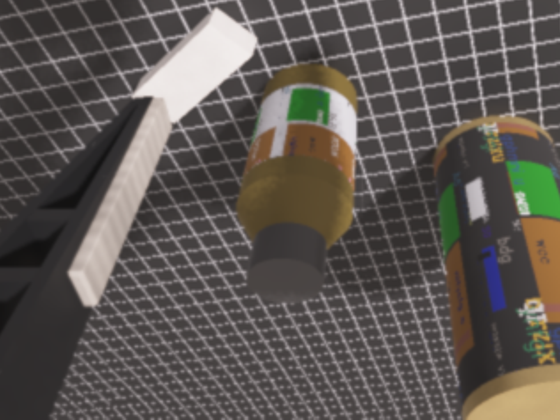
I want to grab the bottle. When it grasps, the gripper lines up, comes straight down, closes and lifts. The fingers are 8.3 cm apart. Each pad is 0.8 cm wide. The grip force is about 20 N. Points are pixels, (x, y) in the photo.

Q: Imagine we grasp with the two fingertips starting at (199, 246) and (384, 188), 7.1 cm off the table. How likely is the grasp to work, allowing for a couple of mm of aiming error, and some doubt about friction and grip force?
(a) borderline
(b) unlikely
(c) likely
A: c
